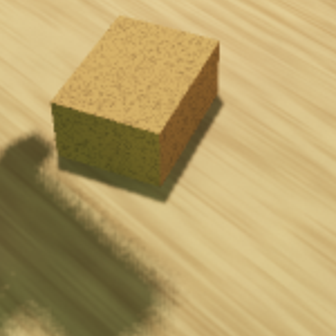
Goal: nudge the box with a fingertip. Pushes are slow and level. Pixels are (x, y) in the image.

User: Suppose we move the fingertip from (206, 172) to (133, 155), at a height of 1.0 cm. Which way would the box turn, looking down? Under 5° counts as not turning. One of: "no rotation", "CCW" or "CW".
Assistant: CW
